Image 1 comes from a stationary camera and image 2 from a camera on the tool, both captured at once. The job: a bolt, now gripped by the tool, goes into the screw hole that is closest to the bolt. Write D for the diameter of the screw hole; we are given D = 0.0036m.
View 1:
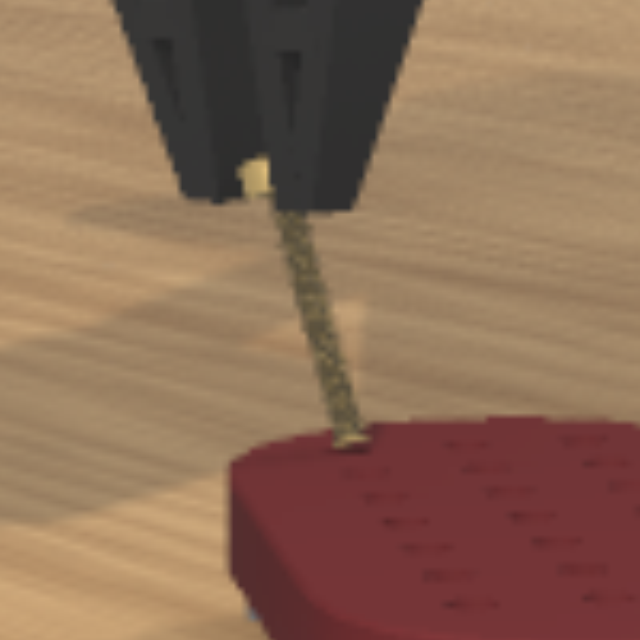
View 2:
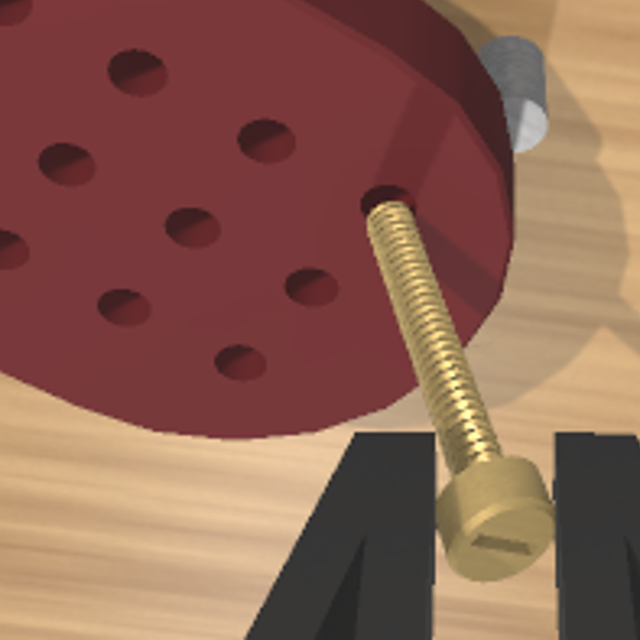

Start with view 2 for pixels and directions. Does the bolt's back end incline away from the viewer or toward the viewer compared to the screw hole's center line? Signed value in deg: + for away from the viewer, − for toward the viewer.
-4
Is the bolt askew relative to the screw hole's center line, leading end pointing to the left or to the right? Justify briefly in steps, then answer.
Leading end at [387, 218]
20 mm back along its center line: [488, 497]
If it were straight, that would be at [359, 523]
The difference has a component of 126.3 px to the right
At about 19.95 px/mm, that's 126.3 / 19.95 = 6.3 mm
Its back end leans asin(6.3 / 20) = 18° that way, so its leading end points to the left
=> left
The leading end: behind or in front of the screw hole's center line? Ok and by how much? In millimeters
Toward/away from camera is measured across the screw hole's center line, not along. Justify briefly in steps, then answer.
View 2: leading end at [387, 218], screw hole at [388, 206]
View 1: leading end at [351, 442], screw hole at [347, 451]
Let g be the gap along the axis, d the offset away from view 2's camera, and s the offset to the right in view 2
s ≈ 0.0 mm
In view 2 it looks 0.7 mm out along the axis: 0.72 g + 0.7 d = 0.7
In view 1 it looks 0.6 mm out along the axis: 0.98 g + 0.12 d + 0.15 s = 0.6
Solving: g = 0.6 mm, d = 0.4 mm
=> behind, 0.4 mm
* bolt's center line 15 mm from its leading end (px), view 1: [299, 252]
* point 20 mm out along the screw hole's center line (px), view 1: [342, 190]
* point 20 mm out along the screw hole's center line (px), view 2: [360, 507]
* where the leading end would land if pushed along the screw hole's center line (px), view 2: [388, 211]
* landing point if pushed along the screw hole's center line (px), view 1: [351, 450]
